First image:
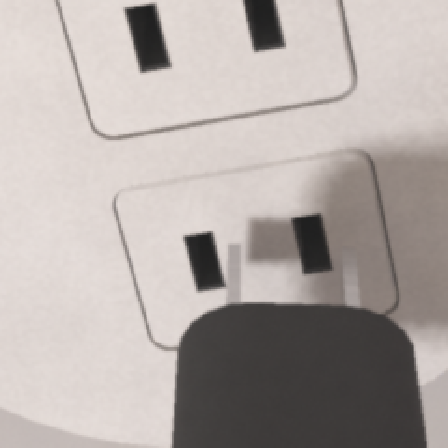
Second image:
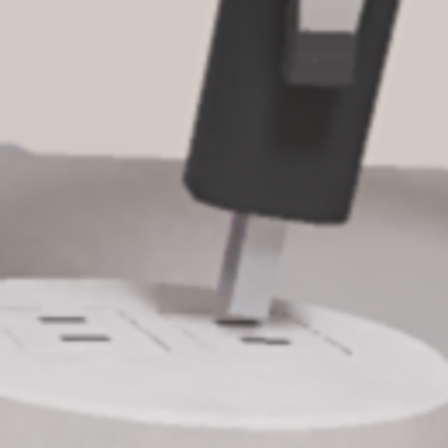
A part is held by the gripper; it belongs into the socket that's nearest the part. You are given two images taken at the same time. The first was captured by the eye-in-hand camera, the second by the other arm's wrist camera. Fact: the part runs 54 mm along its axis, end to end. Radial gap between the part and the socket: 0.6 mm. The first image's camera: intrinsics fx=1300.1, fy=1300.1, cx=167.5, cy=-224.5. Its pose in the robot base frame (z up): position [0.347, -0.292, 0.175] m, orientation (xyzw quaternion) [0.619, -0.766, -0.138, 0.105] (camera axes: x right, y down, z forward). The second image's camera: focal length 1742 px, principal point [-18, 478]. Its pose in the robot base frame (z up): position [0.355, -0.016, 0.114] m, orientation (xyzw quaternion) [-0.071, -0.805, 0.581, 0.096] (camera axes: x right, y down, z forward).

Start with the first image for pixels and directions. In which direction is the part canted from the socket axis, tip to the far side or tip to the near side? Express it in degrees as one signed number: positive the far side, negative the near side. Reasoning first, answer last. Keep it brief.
Tip at [290, 263]
20 mm back along its center line: [295, 416]
If it were straight, that would be at [306, 404]
The difference has a component of 12.7 px to the far side
At about 7.8 px/mm, that's 12.7 / 7.8 = 1.6 mm
Its rear end leans asin(1.6 / 20) = 5° that way, so its tip points to the near side
Final answer: -5
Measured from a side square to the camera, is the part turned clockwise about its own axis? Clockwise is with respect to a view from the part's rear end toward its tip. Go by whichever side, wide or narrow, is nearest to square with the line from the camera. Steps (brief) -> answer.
Across its tip, its midline runs from [227, 261] to [353, 265]
Square to the camera, that would run from [227, 263] to [353, 263]
So it's rolled about 2° clockwise
Final answer: yes
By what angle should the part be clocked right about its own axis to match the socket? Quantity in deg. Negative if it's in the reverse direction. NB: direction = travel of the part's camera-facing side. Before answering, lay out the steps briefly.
Across its tip, its midline runs from [227, 261] to [353, 265]
Matched to the socket, that would run from [228, 270] to [352, 256]
So it's rolled about 11° right
Final answer: -11
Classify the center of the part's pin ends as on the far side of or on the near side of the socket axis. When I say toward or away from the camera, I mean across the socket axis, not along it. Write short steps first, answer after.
The first image: tip at [290, 263], socket at [258, 253]
The second image: tip at [240, 305], socket at [250, 331]
Let g be the gap along the axis, d the offset away from the first image's camera, and s the offset to the right in the first image
s ≈ 3.6 mm
In the first image it looks 1.3 mm out along the axis: 0.65 g + 0.76 d - 0.01 s = 1.3
In the second image it looks 4.1 mm out along the axis: 0.98 g + 0.06 d + 0.2 s = 4.1
Solving: g = 3.5 mm, d = -1.3 mm
Final answer: near side
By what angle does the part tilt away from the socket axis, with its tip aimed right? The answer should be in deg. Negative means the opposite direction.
+3
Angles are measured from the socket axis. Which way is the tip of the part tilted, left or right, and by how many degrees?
Right, 3 degrees
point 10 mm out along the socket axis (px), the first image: [263, 316]
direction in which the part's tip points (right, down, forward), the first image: [0.06, -0.42, 0.90]
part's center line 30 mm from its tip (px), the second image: [279, 127]
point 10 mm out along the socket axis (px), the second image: [258, 272]
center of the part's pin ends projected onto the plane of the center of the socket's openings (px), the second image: [238, 326]
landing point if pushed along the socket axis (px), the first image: [288, 242]
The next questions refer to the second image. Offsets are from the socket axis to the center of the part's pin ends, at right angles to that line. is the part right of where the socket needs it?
no
